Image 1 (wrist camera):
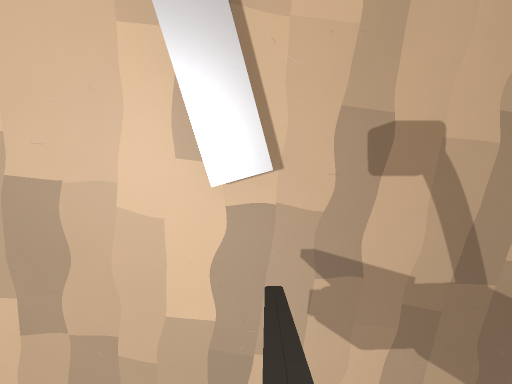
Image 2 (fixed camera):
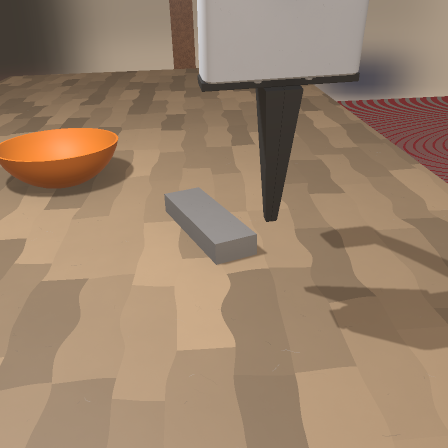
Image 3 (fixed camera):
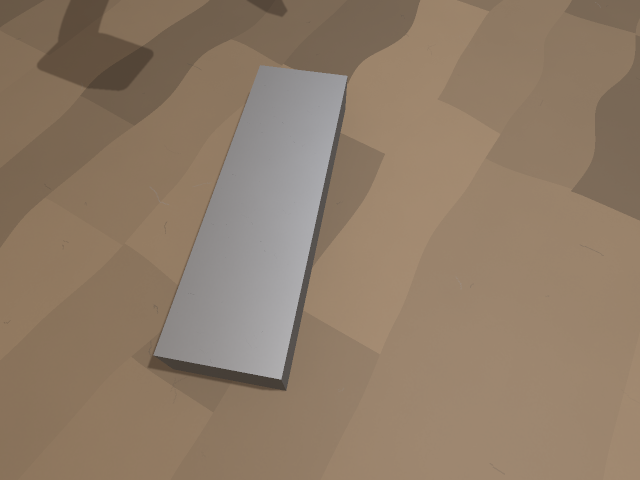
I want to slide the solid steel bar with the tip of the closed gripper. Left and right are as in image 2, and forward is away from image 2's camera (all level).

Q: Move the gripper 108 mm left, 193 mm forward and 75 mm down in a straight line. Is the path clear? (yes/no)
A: no
